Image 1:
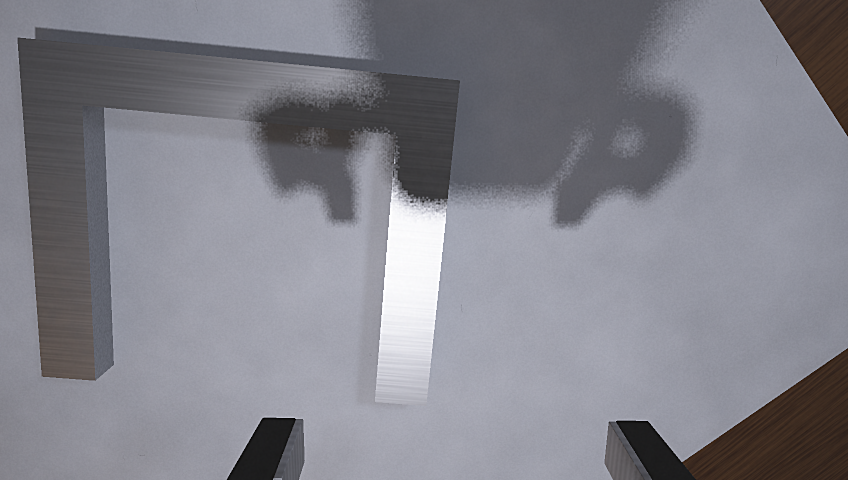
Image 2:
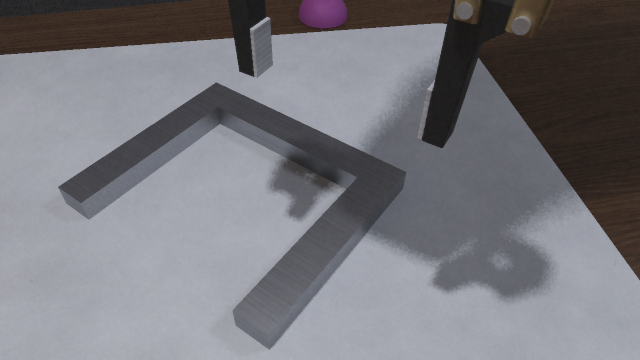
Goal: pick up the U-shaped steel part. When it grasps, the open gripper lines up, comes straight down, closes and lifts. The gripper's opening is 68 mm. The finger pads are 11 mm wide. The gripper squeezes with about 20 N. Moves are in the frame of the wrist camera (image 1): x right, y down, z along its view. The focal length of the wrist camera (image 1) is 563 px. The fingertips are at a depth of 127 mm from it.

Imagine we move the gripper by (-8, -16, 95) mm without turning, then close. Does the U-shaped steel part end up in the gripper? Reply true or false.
false

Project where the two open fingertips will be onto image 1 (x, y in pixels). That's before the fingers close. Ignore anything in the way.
(335, 313) and (508, 315)

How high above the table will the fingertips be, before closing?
22 mm
